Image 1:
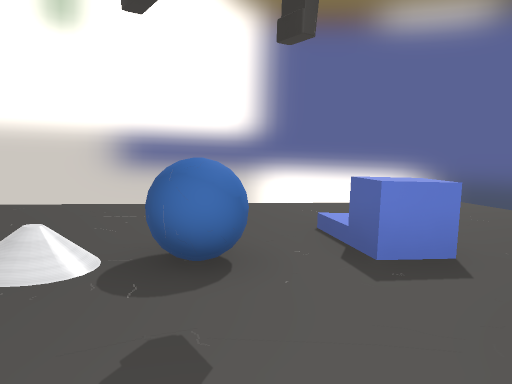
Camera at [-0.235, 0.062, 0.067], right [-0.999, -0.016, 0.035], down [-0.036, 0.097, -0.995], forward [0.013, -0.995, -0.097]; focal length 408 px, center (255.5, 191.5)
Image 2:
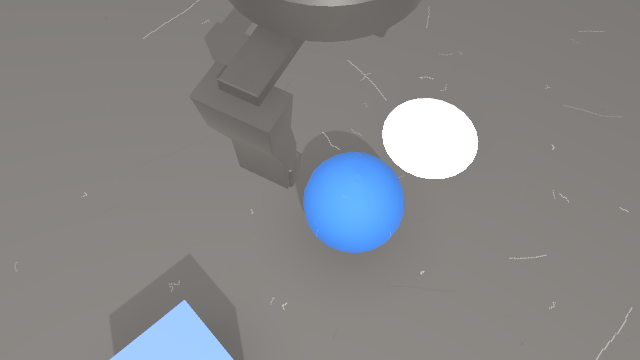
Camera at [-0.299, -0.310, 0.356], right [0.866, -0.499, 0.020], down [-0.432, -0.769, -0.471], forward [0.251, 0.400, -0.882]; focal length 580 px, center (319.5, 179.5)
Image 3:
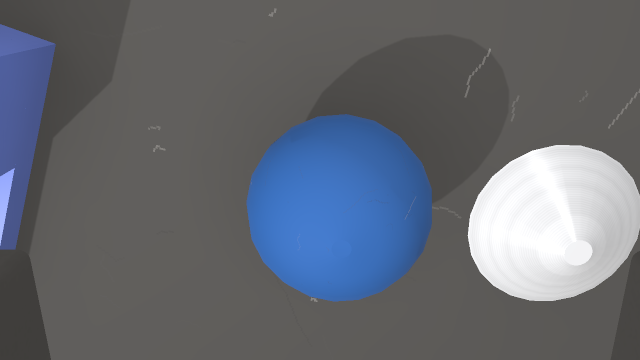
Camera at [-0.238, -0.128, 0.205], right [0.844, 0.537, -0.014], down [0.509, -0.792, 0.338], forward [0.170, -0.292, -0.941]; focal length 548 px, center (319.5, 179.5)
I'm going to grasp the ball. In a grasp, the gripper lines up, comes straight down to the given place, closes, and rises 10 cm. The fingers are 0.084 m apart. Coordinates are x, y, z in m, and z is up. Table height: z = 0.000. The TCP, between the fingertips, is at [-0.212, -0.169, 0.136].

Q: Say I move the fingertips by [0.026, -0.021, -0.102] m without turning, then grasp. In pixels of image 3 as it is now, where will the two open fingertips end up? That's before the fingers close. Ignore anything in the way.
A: [236, 231] and [481, 231]

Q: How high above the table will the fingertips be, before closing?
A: 0.034 m

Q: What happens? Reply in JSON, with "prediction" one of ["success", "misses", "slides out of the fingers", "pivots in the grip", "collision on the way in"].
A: {"prediction": "success"}
